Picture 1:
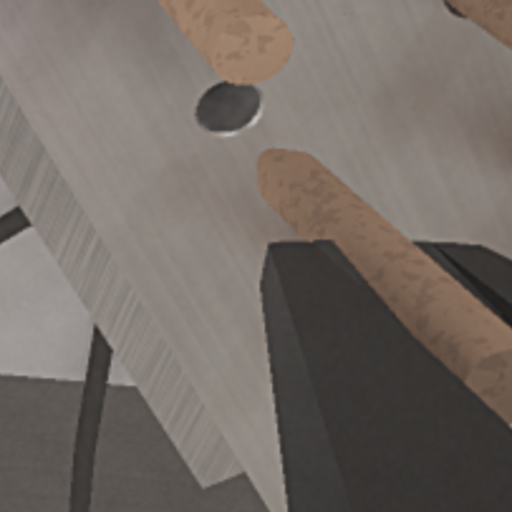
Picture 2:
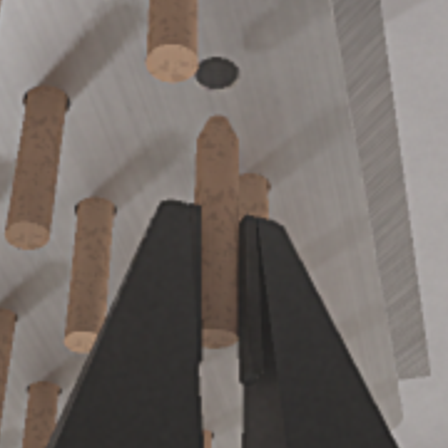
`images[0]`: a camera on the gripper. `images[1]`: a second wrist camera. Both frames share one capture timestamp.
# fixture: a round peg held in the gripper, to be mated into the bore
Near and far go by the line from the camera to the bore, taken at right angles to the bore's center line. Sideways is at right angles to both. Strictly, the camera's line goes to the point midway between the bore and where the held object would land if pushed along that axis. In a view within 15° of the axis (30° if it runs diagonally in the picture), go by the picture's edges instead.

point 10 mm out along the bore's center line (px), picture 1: (276, 166)
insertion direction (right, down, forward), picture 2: [-0.04, -0.69, 0.73]
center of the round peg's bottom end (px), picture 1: (272, 162)
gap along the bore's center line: 10 mm
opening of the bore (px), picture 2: (216, 74)
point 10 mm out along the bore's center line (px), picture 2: (217, 122)
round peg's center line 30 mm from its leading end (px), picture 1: (479, 359)
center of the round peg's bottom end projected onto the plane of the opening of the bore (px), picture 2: (217, 75)
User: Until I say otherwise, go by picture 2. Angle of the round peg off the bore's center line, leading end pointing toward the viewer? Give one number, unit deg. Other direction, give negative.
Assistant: 9
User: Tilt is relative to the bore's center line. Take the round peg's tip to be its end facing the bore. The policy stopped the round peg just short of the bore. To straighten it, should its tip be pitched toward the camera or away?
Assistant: Its tip should be pitched away from the camera.
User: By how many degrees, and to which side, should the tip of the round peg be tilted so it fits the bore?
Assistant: 2° to the left
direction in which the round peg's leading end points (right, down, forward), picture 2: [0.00, -0.80, 0.61]
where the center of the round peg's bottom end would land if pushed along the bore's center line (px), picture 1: (228, 107)
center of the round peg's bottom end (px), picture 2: (218, 121)
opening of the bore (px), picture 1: (229, 108)
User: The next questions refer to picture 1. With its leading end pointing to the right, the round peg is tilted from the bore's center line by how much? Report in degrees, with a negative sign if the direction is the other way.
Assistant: -5
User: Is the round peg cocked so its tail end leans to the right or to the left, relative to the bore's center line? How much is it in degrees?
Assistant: right, 5°
